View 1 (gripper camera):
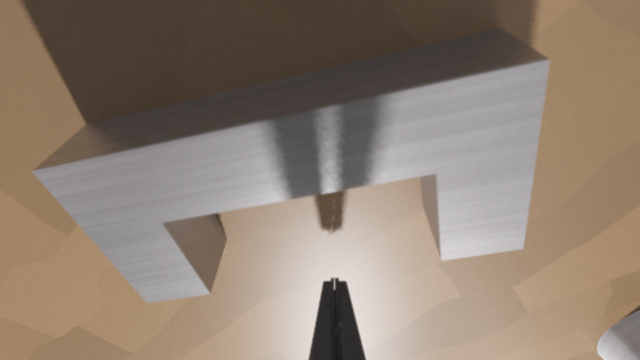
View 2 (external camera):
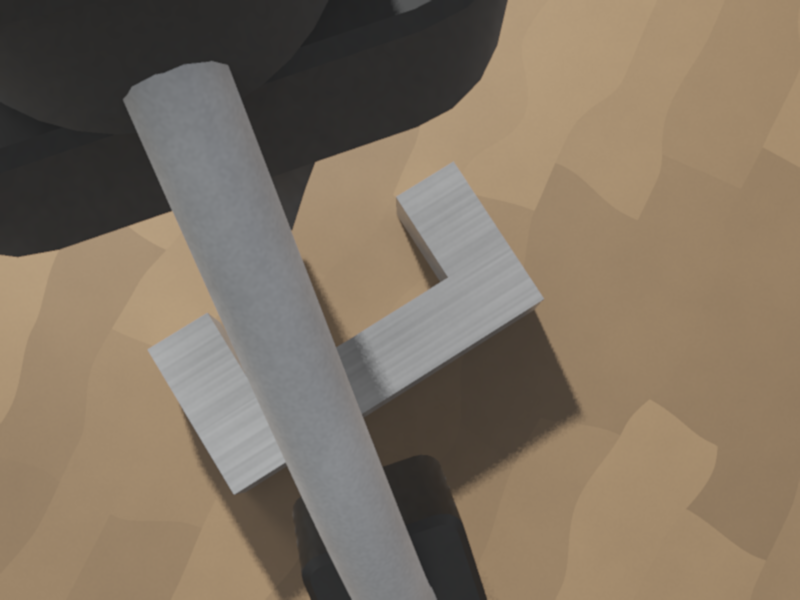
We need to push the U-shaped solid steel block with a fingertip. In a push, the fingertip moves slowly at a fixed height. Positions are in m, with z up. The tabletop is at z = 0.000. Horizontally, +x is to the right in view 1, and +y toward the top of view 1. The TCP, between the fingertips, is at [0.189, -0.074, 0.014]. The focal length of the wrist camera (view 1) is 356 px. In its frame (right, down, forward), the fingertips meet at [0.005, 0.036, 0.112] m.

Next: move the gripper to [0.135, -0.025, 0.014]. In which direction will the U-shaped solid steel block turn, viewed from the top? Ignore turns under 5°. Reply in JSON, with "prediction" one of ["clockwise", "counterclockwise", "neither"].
{"prediction": "clockwise"}
